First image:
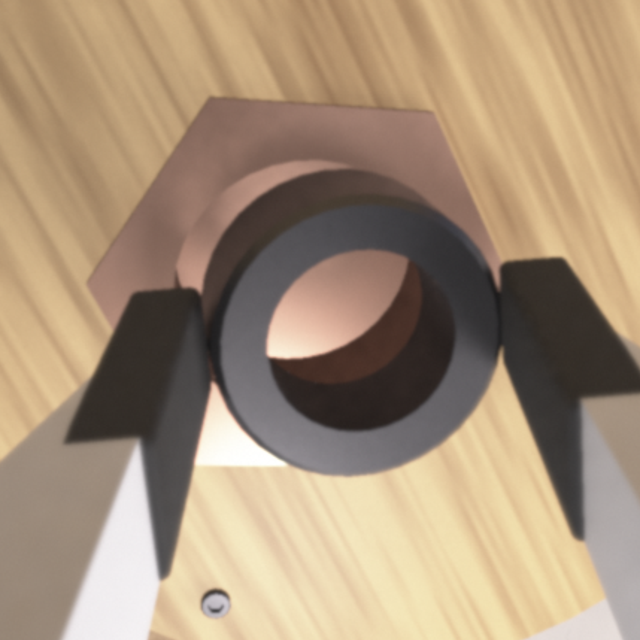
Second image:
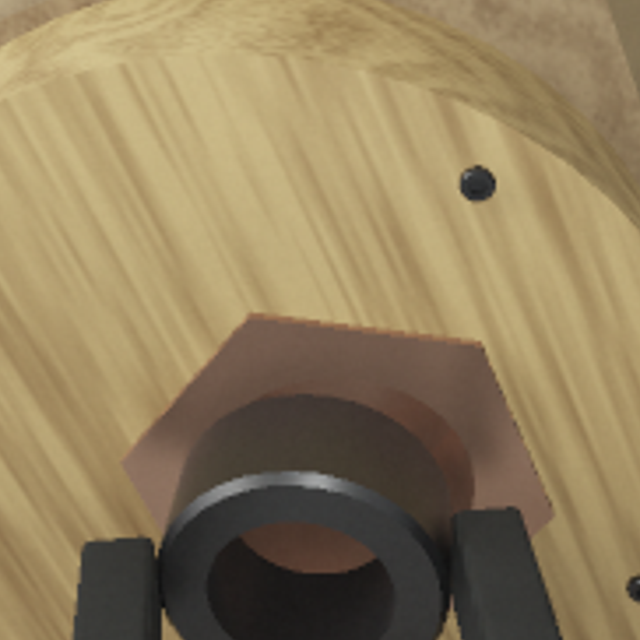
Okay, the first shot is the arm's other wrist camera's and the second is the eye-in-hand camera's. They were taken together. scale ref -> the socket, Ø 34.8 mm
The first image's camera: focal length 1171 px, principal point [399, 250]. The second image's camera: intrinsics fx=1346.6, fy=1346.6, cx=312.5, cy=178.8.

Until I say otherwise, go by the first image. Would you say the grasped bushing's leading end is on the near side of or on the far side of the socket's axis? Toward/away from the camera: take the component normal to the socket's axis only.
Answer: far side
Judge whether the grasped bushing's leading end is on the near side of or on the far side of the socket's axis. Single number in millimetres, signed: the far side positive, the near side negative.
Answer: 1.2
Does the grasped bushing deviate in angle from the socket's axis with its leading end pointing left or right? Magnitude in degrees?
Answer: left, 3°
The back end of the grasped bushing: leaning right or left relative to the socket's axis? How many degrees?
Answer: right, 3°
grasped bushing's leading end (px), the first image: [337, 302]
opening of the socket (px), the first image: [310, 292]
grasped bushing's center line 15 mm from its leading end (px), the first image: [362, 341]
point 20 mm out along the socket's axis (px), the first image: [328, 345]
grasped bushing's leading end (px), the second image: [313, 507]
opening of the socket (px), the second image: [338, 490]
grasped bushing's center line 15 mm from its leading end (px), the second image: [301, 593]
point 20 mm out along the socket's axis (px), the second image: [335, 604]
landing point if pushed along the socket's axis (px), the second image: [314, 487]
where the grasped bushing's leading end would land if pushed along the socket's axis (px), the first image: [333, 293]
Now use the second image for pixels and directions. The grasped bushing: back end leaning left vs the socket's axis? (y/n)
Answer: yes
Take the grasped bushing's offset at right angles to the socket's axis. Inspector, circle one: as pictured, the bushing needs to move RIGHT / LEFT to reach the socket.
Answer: Right
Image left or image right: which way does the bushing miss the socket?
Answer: Image left
